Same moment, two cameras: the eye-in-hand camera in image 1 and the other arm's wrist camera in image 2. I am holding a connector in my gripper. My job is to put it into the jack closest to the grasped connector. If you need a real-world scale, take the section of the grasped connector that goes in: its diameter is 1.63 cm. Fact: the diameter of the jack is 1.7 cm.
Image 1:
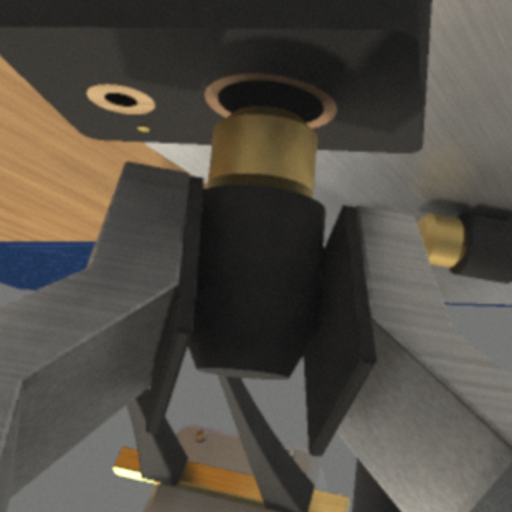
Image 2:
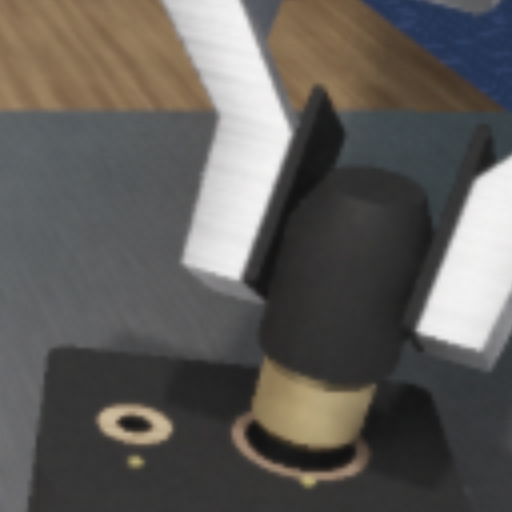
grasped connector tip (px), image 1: (266, 121)
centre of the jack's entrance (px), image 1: (270, 104)
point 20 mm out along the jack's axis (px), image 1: (254, 225)
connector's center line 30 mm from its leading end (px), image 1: (248, 311)
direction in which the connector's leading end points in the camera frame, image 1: [0.09, -0.94, 0.33]
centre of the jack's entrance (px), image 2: (300, 442)
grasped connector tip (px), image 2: (301, 430)
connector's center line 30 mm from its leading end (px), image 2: (358, 246)
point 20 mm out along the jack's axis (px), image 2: (331, 324)
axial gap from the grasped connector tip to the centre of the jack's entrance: 2.6 mm
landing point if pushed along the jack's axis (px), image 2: (298, 444)
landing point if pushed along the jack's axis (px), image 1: (269, 106)
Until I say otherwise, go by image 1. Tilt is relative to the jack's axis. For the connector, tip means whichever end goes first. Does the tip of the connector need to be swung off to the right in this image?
Yes.
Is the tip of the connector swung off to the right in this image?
No.
